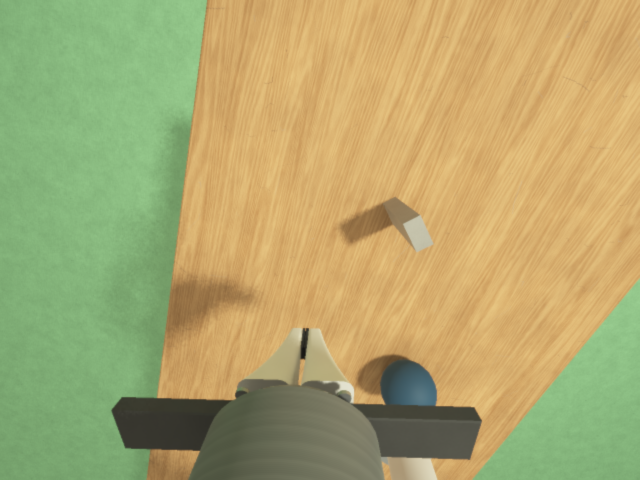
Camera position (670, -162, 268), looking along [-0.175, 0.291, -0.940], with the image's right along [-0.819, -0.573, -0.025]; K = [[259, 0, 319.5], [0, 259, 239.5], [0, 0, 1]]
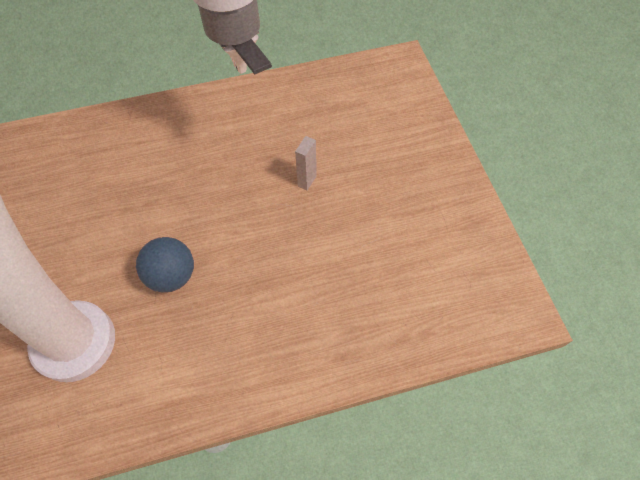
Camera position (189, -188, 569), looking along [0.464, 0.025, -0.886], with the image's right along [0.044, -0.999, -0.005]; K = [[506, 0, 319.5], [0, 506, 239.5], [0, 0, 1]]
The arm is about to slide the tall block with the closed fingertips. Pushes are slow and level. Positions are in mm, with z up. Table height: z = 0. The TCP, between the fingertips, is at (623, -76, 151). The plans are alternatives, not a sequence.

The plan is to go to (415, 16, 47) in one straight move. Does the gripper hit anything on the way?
Yes.

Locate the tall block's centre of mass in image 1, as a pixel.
(404, 220)

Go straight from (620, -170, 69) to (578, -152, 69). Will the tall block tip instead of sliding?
Yes.

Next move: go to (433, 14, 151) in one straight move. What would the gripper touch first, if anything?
Nothing
